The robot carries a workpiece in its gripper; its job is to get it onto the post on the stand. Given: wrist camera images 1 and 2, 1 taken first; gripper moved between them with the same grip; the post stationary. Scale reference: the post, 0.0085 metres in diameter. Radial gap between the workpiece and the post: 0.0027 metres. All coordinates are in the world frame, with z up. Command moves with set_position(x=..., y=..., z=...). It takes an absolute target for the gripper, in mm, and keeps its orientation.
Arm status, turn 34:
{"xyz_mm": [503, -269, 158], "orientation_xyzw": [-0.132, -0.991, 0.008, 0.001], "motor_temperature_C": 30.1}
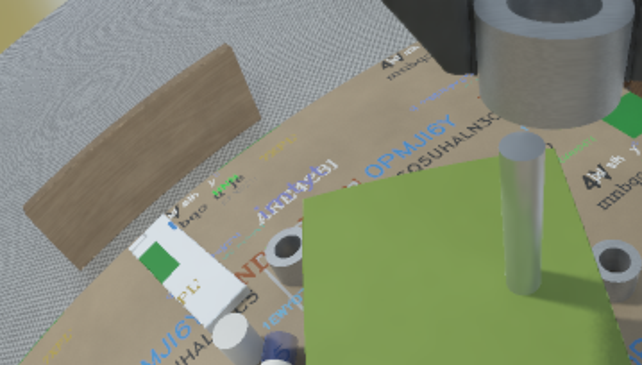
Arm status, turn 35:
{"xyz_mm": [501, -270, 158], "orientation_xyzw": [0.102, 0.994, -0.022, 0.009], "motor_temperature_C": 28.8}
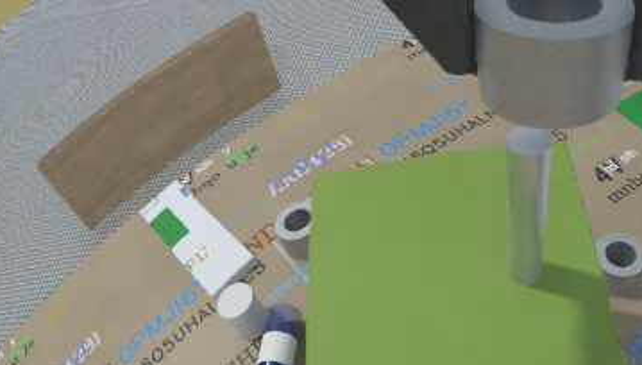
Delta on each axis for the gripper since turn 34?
[-2, -1, 0]
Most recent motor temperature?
28.8 C
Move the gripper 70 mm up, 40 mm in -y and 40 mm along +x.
set_position(x=541, y=-310, z=228)
